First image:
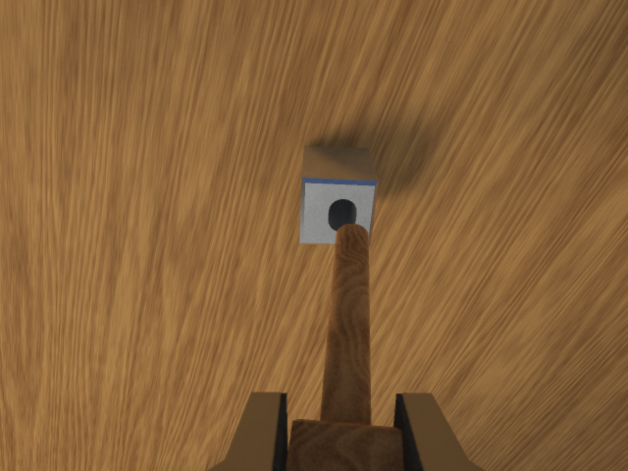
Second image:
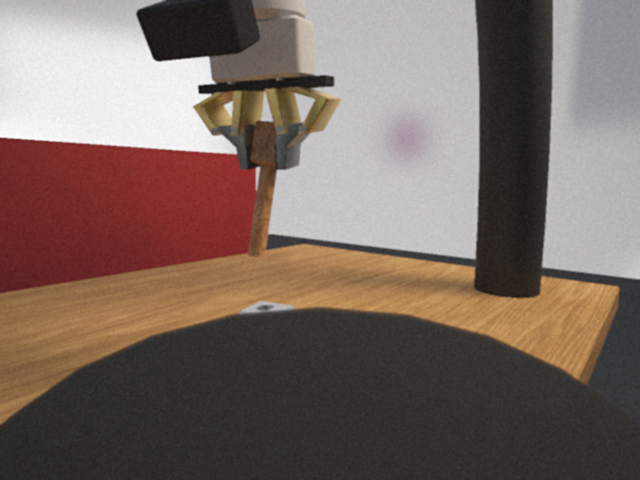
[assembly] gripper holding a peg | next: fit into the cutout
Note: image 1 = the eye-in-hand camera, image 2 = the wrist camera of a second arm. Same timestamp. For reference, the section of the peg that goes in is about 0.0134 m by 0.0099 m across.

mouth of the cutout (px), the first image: [342, 215]
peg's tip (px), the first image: [351, 241]
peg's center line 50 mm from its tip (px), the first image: [346, 390]
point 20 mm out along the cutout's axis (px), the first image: [345, 241]
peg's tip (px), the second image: [256, 255]
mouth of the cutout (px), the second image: [265, 307]
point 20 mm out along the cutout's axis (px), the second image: [265, 280]
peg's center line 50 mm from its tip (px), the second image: [266, 182]
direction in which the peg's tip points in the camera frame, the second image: [-0.14, 0.99, 0.04]
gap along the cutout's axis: 39.5 mm
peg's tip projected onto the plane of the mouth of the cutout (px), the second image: [256, 312]
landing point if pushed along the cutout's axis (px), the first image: [344, 188]
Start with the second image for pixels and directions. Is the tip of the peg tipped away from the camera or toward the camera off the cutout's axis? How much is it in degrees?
toward, 4.5°
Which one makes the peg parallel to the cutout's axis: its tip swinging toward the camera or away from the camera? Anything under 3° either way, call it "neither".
away
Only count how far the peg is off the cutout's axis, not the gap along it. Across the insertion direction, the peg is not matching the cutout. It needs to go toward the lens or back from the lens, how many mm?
Back from the lens, 10.3 mm.
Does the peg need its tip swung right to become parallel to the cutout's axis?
yes
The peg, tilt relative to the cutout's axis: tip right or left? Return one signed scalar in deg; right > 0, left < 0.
-8.2
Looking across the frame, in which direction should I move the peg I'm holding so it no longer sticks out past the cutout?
To the right.
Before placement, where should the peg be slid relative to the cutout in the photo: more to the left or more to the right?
It should be slid more to the right.
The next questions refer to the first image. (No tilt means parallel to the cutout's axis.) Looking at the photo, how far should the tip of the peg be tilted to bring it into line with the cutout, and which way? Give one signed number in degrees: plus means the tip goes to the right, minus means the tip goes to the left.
-6.2°
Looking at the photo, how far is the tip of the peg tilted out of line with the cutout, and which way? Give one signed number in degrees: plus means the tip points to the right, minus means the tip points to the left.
6.2°
